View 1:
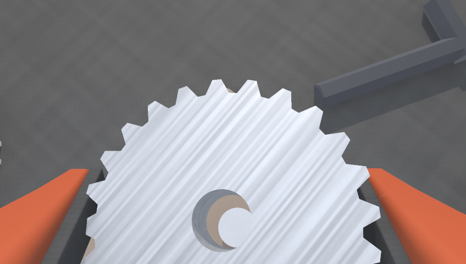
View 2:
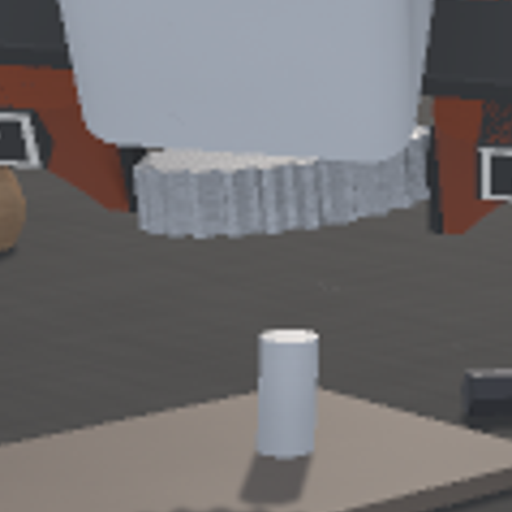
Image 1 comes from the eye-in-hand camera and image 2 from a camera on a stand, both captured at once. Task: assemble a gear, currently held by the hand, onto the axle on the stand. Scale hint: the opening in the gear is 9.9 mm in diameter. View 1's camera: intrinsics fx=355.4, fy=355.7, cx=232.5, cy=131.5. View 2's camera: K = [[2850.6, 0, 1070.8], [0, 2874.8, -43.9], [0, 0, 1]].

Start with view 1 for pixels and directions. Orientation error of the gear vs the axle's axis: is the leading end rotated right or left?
Right
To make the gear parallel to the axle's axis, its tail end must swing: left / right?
Right
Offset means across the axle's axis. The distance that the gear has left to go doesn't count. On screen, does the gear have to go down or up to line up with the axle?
Down
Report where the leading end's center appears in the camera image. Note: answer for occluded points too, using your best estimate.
[231, 221]
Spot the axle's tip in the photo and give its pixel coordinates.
[237, 227]
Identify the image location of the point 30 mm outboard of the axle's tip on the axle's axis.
[237, 227]
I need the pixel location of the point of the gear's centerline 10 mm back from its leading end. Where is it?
[222, 220]
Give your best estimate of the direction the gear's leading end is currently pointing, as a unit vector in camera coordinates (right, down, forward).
[0.16, 0.26, 0.95]
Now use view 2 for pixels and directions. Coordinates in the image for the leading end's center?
[289, 207]
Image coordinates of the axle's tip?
[290, 336]
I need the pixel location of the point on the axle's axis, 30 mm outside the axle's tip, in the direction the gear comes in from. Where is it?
[297, 162]
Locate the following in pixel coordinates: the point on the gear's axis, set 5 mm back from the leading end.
[286, 178]
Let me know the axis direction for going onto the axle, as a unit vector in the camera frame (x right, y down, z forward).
[-0.06, 0.99, 0.09]
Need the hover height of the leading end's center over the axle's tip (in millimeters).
22 mm
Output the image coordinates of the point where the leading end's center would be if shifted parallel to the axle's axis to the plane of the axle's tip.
[284, 334]
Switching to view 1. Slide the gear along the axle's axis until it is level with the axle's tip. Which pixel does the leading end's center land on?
[233, 222]
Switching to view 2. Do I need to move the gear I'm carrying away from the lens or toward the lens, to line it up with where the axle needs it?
I need to move it toward the lens.
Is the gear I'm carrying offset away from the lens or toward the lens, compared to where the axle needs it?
It's offset away from the lens.
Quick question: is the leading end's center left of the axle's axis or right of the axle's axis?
Left
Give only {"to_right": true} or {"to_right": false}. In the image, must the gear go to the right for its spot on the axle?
{"to_right": true}
